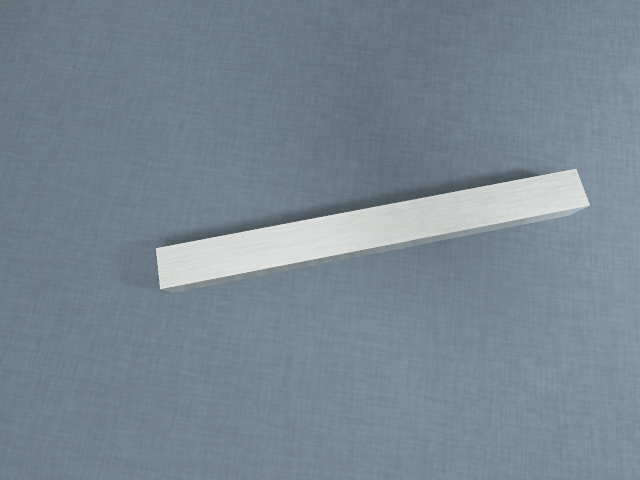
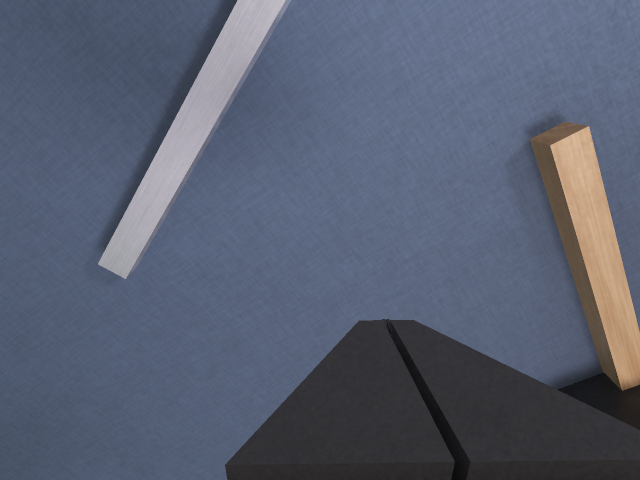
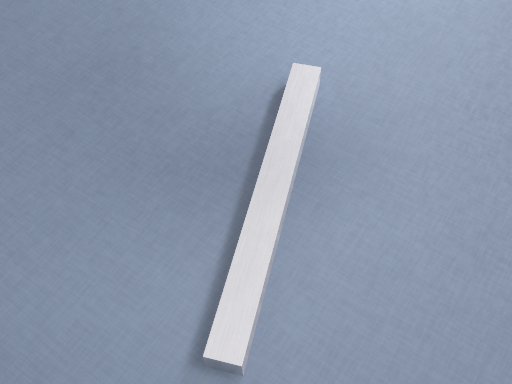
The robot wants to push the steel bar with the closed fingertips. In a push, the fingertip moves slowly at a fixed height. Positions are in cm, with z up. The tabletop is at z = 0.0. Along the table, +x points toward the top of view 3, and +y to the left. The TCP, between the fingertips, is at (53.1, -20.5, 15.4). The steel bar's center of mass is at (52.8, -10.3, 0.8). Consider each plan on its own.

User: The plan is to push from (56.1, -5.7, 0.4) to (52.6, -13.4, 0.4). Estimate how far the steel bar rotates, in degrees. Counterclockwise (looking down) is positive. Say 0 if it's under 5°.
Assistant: -30

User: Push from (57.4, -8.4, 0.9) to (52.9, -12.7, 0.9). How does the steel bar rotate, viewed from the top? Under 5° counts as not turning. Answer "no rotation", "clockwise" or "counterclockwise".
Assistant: clockwise

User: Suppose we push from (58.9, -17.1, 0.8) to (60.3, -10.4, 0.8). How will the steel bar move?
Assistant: It slides, and turns counterclockwise by about 20° (seen from above).

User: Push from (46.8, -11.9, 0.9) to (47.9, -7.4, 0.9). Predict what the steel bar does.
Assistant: It slides, and turns clockwise by about 20° (seen from above).

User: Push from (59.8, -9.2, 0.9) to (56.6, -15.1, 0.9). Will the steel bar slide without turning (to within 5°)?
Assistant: No

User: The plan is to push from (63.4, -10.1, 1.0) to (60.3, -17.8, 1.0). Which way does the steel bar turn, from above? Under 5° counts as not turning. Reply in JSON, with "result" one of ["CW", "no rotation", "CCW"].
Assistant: {"result": "CW"}

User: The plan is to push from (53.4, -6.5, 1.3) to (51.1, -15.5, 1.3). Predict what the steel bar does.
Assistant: It slides, and turns counterclockwise by about 35° (seen from above).

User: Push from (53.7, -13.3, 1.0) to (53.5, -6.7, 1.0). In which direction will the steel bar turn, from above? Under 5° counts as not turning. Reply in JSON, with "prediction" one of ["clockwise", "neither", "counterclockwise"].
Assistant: {"prediction": "counterclockwise"}

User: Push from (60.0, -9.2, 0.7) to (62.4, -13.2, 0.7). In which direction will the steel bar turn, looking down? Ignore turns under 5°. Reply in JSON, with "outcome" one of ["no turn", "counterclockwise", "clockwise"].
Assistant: {"outcome": "clockwise"}

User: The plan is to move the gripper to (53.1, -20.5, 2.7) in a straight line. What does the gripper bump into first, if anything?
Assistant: Nothing
